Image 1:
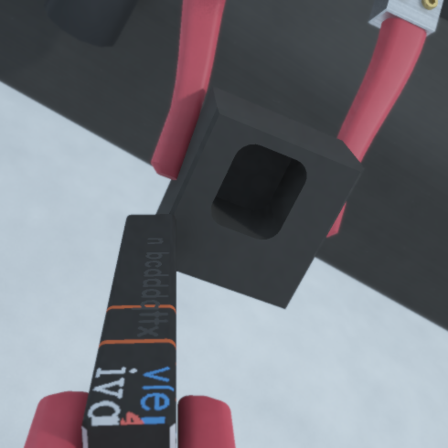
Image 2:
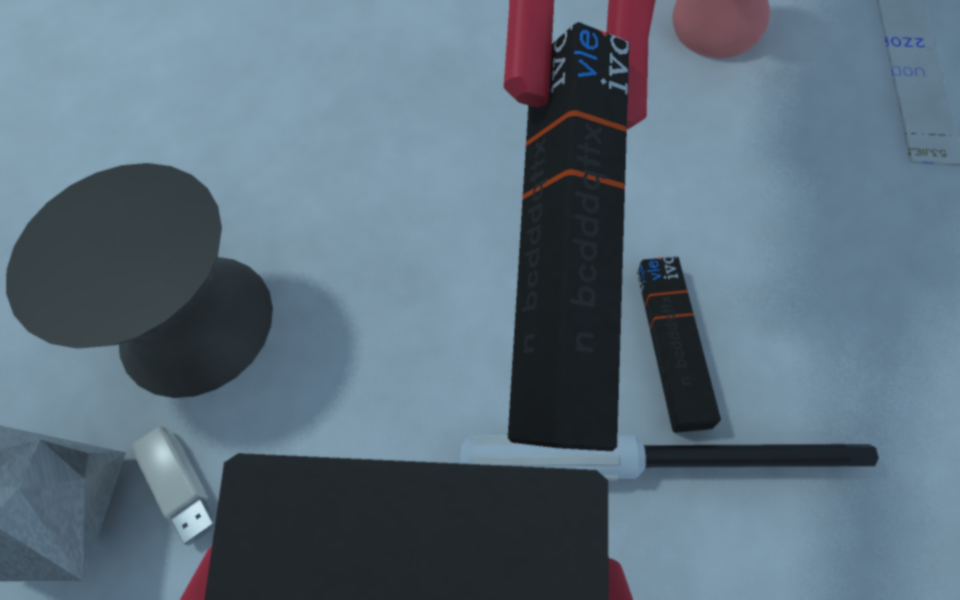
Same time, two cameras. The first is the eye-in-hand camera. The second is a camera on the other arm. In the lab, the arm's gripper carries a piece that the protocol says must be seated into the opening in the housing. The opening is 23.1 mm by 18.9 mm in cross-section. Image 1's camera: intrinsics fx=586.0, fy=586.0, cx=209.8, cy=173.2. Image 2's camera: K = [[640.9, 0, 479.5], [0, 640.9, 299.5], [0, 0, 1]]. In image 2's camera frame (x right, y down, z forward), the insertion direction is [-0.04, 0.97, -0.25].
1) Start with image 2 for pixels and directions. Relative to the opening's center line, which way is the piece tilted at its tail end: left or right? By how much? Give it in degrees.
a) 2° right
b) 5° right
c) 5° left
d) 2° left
a
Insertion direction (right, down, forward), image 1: [-0.05, -0.37, 0.93]
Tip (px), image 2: [559, 447]

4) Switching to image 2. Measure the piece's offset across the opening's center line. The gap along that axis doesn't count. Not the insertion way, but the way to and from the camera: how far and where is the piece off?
23 mm too far from the camera

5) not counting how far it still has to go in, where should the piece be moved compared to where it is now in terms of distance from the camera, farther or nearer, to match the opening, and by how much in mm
nearer, 23 mm
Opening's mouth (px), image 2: [437, 463]
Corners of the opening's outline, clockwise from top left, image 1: [243, 138], [313, 166], [272, 244], [204, 219]

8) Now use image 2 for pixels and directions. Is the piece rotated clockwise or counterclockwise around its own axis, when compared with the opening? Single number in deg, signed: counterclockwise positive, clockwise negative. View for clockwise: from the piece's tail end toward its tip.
23

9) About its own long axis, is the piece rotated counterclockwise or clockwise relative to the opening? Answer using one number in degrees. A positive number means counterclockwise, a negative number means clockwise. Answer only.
23
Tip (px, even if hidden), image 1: [151, 243]

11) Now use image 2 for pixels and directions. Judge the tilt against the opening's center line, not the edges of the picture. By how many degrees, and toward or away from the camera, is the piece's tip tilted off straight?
4 degrees, away from the camera.

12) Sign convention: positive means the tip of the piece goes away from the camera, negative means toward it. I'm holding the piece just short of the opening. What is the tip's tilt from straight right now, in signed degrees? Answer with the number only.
4
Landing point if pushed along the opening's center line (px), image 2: [559, 469]

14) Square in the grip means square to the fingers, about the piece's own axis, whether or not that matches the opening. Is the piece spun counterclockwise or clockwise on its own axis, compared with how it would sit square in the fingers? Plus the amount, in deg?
4° counterclockwise
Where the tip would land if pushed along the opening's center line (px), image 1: [152, 236]
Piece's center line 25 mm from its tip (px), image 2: [566, 296]
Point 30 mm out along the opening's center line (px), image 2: [450, 242]
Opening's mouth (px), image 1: [258, 193]
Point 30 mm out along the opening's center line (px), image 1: [277, 254]
